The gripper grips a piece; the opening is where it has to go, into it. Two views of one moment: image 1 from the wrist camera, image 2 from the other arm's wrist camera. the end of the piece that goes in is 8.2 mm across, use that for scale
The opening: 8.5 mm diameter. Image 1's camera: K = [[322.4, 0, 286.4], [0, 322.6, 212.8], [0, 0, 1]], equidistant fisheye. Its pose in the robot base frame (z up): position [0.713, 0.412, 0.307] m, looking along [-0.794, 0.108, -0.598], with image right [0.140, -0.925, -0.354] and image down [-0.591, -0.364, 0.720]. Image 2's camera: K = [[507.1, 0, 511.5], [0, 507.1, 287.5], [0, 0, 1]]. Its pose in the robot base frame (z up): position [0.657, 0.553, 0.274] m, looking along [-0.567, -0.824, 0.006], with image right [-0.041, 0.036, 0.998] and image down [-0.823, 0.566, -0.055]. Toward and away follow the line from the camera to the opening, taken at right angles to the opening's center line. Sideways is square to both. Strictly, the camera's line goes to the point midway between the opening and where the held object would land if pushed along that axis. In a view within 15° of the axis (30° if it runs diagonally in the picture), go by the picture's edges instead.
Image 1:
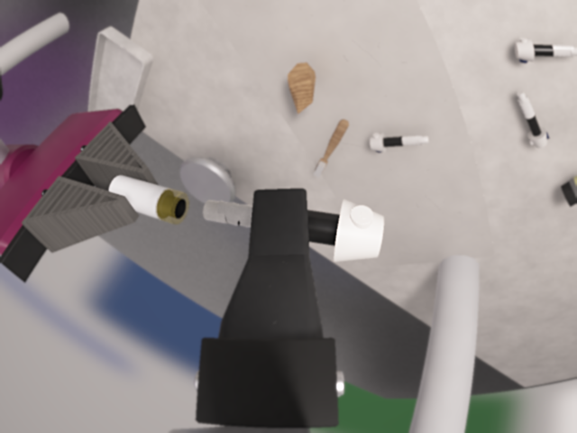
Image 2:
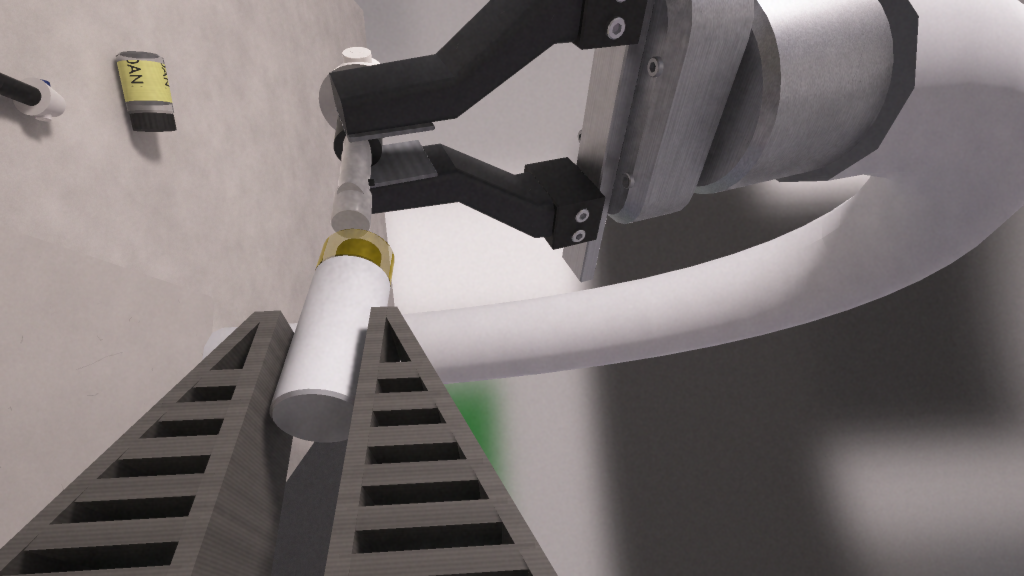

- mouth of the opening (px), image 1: [180, 208]
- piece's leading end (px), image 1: [207, 209]
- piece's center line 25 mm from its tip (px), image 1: [266, 219]
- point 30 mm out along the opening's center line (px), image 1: [246, 228]
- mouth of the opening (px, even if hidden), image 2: [359, 255]
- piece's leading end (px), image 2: [350, 224]
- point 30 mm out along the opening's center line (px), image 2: [378, 174]
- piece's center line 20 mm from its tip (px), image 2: [355, 171]
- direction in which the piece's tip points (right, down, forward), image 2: [0.15, 0.72, -0.67]
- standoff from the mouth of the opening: 11 mm
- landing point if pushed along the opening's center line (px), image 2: [341, 258]
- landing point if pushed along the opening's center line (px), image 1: [185, 203]
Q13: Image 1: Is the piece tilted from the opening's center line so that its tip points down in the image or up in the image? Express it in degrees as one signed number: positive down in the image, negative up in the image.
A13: +6.3
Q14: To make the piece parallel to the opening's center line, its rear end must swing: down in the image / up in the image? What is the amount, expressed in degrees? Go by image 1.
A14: 6.3° down
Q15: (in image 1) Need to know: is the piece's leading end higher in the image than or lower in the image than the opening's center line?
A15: higher
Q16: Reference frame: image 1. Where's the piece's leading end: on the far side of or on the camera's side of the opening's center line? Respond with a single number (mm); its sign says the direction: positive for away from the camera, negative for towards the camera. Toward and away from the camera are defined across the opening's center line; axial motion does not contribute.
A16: +2
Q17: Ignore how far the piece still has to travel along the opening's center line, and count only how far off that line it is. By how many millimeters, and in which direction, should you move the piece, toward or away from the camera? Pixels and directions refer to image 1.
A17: 2 mm toward the camera
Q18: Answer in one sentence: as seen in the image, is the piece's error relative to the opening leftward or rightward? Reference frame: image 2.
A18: Its error is leftward.
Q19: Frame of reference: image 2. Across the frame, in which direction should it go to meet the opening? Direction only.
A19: right
